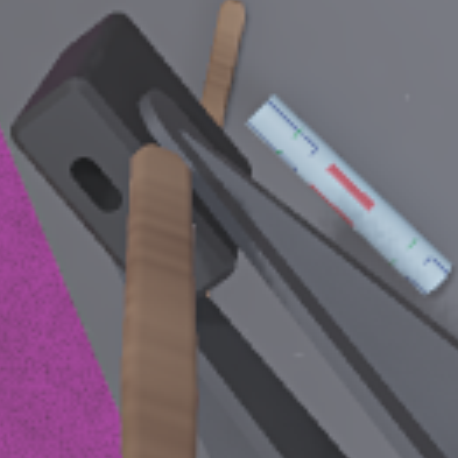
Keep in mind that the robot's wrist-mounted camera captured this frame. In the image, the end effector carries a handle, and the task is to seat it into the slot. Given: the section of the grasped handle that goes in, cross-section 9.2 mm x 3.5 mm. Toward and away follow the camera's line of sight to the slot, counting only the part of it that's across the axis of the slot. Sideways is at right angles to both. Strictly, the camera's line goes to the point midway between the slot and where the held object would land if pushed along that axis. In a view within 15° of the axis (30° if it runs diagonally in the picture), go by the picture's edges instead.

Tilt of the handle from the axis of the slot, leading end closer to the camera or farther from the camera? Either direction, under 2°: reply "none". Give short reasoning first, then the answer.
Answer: Leading end at (161, 154)
50 mm back along its center line: (159, 366)
If it were straight, that would be at (108, 305)
The difference has a component of 40.7 px farther from the camera
At about 7.96 px/mm, that's 40.7 / 7.96 = 5.1 mm
Its back end leans asin(5.1 / 50) = 6° that way, so its leading end points closer to the camera
So: closer
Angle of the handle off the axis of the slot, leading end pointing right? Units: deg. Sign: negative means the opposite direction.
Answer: -9
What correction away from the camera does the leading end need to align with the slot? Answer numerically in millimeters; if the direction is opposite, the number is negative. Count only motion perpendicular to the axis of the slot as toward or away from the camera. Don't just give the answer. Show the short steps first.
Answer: Leading end at (161, 154), slot at (96, 185)
Gap along the axis ≈ 7.5 mm
Pushed straight in, it lands at (167, 137)
Its miss has a component of 70.8 px closer to the camera
Scale that way ≈ 6.07 px/mm
Offset = 70.8 / 6.07 = 11.7 mm
So: +11.7
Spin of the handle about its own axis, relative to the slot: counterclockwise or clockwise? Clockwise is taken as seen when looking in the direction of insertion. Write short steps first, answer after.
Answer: Across its leading end, its midline runs from (144, 148) to (178, 160)
Matched to the slot, that would run from (149, 141) to (173, 166)
So it's rolled about 28° counterclockwise
So: counterclockwise
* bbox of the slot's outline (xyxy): [70, 157, 122, 212]
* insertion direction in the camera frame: [0.10, -0.21, 0.97]
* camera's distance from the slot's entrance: 22.1 cm
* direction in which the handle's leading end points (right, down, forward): [-0.02, -0.36, 0.93]
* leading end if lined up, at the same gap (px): (88, 203)
